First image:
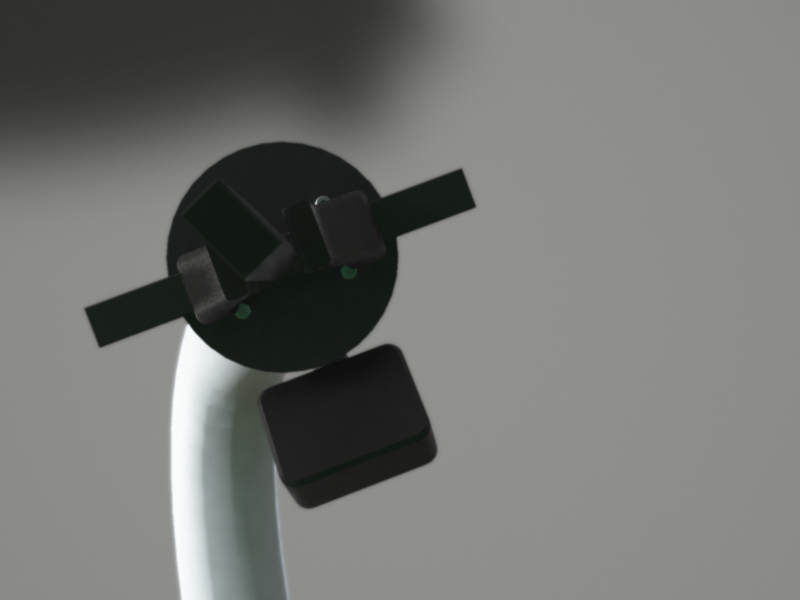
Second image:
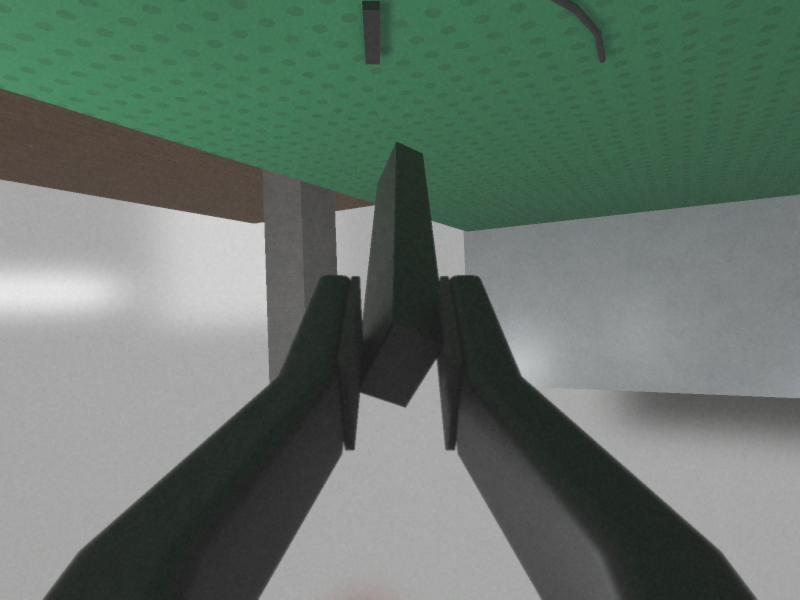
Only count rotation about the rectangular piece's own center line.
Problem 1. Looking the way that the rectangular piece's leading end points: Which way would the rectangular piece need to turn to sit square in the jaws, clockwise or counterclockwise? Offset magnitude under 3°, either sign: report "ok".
counterclockwise

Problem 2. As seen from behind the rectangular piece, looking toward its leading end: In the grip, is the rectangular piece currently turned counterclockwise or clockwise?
clockwise
